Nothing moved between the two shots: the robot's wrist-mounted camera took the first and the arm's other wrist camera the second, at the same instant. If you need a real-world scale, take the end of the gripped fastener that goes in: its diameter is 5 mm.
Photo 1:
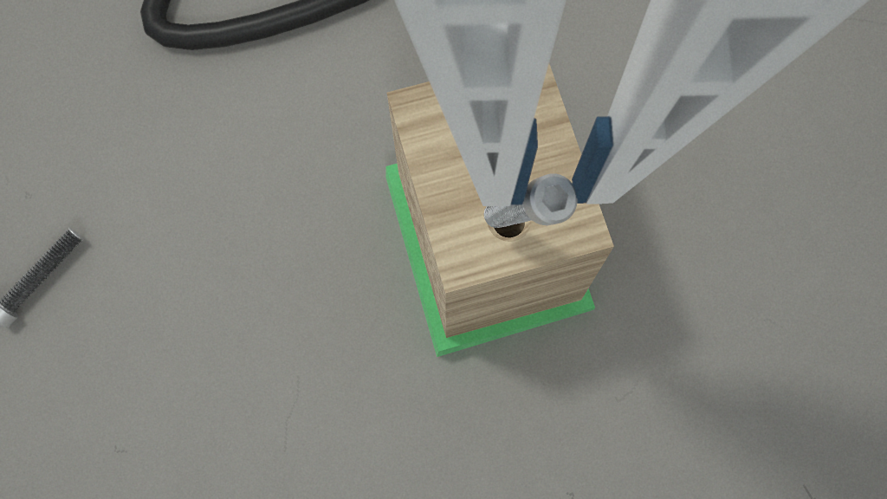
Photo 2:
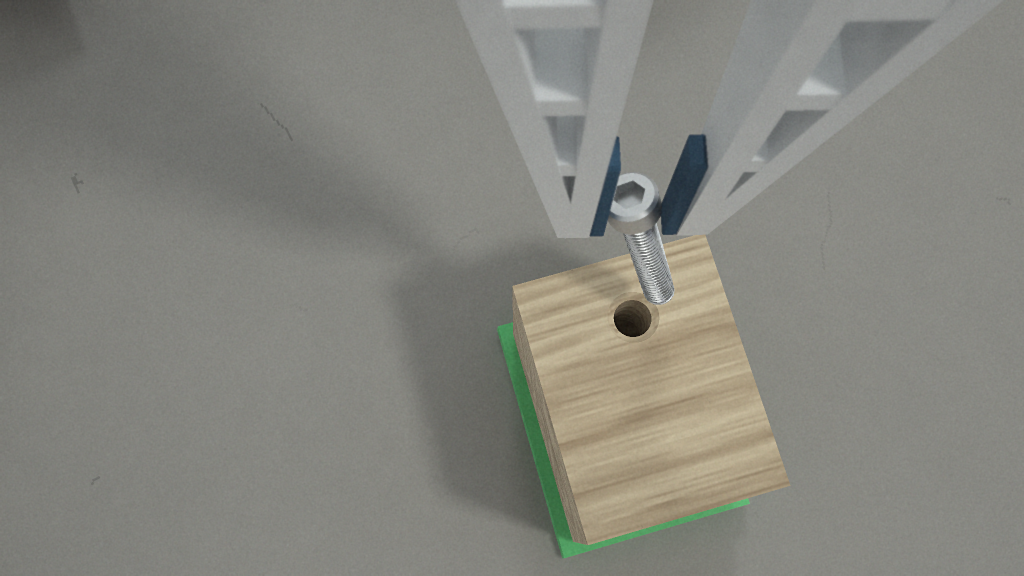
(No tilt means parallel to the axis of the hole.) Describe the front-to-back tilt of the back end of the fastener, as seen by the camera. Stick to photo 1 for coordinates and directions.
Leaning toward the camera

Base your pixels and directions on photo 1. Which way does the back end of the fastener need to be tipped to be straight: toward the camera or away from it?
The back end needs to be tipped away from the camera.

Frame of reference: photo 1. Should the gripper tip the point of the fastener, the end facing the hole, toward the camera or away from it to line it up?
Toward the camera

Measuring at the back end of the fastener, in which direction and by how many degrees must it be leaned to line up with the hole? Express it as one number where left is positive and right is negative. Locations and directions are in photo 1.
+17°

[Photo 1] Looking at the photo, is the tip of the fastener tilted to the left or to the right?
To the left.

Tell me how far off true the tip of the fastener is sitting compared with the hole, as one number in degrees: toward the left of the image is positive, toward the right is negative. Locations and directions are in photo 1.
17°

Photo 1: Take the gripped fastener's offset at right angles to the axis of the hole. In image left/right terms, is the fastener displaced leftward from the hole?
Yes

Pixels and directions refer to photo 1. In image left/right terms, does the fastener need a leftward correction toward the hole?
No

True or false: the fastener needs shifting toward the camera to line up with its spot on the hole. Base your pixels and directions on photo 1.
False

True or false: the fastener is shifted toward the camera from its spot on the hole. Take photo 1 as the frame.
True

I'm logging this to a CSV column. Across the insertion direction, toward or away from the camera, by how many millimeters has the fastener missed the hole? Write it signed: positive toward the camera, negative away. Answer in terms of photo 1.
3
